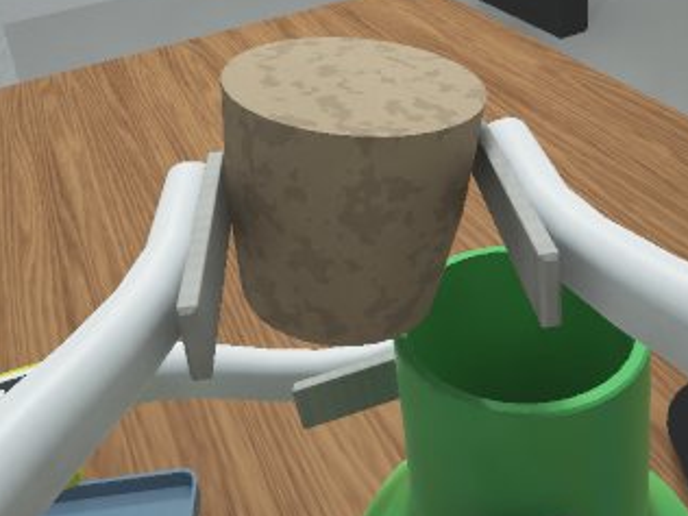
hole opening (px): (517, 317)
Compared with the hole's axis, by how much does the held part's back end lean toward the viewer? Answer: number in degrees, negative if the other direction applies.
-1
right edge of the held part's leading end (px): (434, 288)
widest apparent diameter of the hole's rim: 231 px
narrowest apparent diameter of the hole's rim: 152 px
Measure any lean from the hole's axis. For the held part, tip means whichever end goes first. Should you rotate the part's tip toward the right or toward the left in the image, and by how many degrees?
Toward the right, 10°
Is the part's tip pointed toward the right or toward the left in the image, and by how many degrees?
Toward the left, 10°
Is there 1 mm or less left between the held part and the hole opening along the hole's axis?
no
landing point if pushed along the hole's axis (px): (347, 342)
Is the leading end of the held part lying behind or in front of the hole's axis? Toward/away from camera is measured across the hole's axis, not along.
in front
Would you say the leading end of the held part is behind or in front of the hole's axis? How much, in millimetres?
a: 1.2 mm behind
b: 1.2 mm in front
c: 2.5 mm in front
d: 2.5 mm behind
c
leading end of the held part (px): (338, 280)
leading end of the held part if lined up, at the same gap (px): (514, 255)
